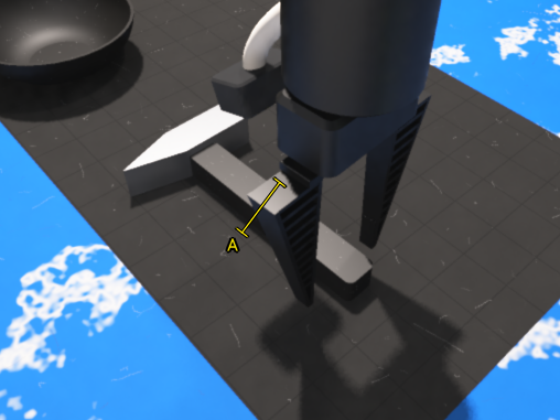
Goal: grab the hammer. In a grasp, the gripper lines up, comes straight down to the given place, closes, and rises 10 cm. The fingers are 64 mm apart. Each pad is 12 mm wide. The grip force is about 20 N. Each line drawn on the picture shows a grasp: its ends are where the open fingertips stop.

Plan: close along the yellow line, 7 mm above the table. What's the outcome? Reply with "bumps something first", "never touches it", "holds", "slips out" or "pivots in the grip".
pivots in the grip
